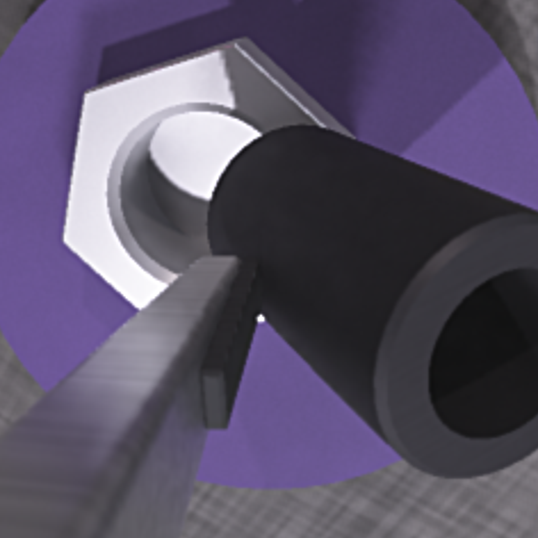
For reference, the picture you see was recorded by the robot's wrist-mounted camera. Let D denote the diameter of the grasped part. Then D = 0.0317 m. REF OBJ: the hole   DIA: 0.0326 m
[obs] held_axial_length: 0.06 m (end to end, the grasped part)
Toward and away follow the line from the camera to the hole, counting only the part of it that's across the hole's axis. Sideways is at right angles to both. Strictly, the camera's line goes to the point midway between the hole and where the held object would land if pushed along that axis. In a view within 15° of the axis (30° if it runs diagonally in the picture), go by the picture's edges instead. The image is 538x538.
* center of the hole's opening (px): x=202, y=201
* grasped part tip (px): x=297, y=217
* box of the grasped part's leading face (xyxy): [207, 124, 380, 305]
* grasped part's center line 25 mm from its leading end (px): x=364, y=262
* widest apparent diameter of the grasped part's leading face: 187 px
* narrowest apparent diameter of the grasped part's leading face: 166 px
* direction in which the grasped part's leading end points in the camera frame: [-0.45, -0.17, 0.88]
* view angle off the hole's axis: 20°
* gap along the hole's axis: 9.8 mm
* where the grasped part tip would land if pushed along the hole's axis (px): x=301, y=201
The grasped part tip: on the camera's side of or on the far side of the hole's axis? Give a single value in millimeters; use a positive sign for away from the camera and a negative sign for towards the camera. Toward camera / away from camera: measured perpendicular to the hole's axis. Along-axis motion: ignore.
-8.1
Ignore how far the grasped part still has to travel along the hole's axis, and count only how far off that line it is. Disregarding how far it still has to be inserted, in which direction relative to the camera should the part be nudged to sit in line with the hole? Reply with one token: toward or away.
away
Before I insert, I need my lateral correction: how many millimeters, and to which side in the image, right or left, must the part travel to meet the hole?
16.2 mm, left
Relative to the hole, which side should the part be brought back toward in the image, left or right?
Left
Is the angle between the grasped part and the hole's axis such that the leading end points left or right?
left
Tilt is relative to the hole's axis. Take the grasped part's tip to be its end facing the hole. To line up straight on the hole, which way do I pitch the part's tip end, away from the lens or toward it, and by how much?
Toward the lens, 13°
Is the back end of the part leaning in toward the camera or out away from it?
toward
